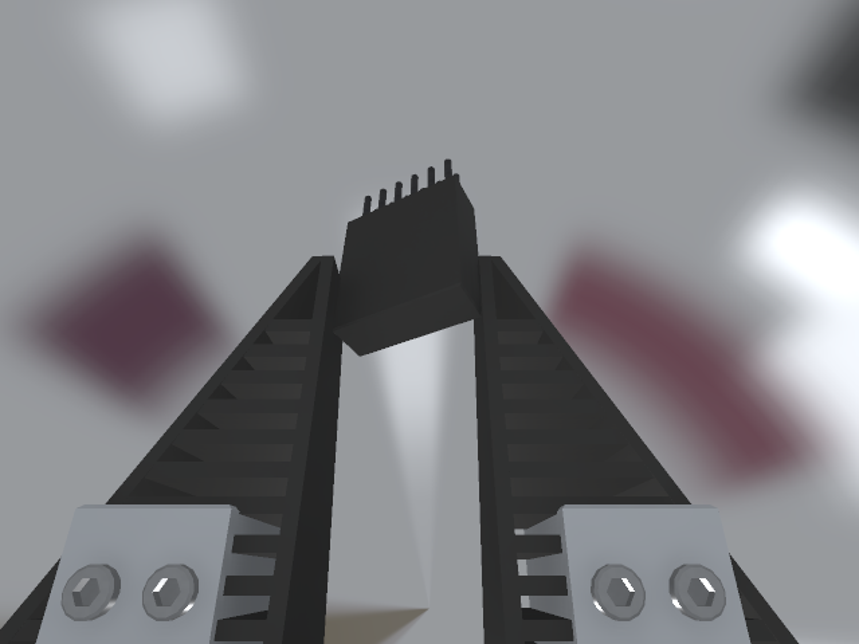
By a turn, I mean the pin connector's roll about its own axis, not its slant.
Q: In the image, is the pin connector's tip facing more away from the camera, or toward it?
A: Away
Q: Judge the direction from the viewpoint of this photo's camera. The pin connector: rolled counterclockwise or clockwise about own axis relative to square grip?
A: Counterclockwise
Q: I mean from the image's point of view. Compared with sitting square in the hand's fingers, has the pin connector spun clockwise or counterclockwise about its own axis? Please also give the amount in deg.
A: Counterclockwise, 28°
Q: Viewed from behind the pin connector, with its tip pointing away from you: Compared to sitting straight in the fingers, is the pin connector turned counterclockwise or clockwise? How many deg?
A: Counterclockwise, 28°
